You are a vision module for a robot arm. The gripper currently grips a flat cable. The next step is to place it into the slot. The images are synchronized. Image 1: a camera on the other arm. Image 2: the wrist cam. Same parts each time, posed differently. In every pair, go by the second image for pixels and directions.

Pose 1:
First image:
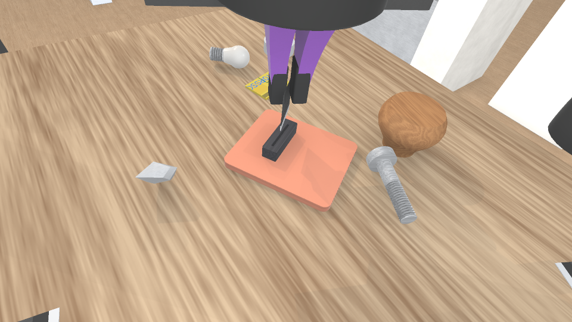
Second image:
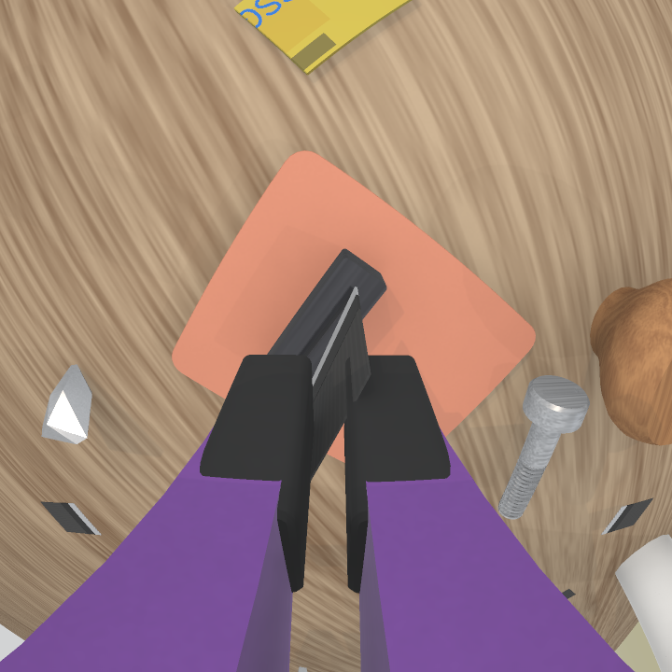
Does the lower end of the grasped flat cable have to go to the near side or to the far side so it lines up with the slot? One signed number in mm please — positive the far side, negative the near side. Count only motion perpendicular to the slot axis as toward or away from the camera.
+3.3

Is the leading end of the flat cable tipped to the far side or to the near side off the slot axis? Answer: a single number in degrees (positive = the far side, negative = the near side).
0.0

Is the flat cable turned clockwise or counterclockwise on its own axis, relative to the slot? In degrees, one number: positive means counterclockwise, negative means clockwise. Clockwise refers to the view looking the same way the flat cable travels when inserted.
+12.5

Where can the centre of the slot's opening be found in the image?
[318, 335]

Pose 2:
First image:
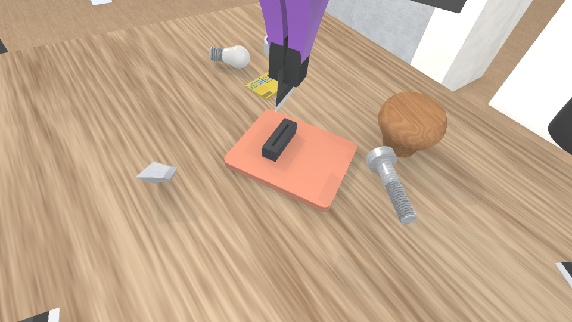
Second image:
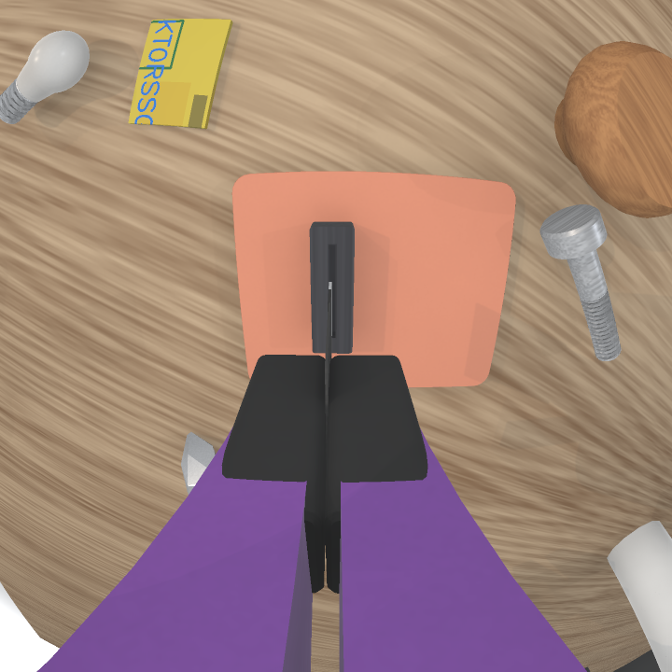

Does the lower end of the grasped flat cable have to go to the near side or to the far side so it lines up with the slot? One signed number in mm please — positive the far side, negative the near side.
0.0

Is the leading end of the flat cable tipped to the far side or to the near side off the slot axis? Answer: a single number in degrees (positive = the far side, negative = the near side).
0.0

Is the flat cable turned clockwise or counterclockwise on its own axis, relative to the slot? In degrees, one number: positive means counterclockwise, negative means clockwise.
0.0

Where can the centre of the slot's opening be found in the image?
[332, 293]

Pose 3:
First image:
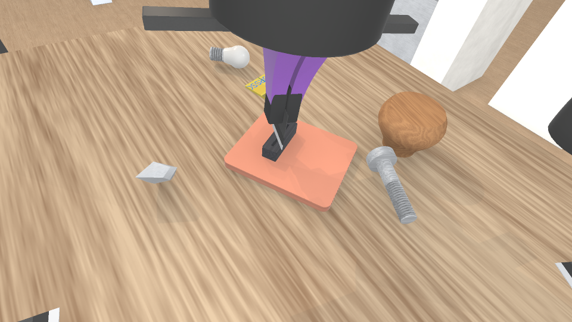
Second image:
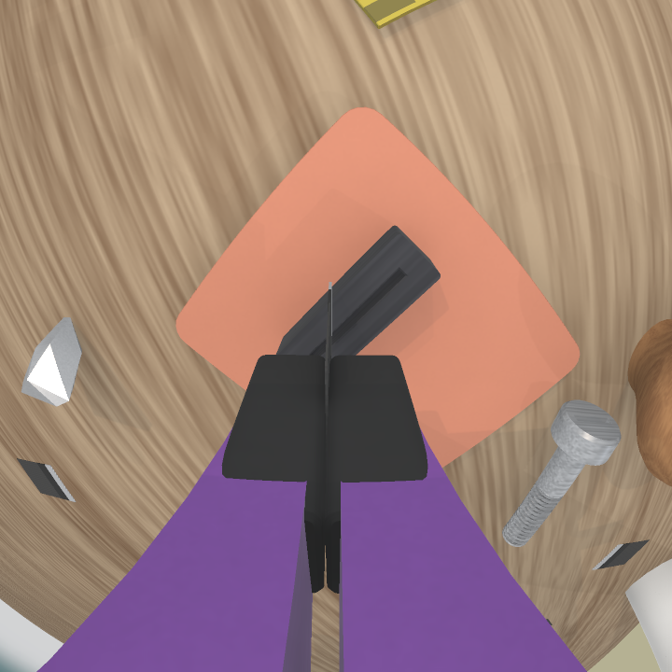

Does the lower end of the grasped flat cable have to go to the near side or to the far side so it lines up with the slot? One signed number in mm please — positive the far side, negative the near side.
-4.3

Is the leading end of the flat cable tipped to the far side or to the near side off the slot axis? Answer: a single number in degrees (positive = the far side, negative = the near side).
+1.6

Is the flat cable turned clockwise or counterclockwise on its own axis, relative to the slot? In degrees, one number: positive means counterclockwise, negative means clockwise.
+42.4

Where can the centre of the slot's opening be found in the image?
[352, 320]
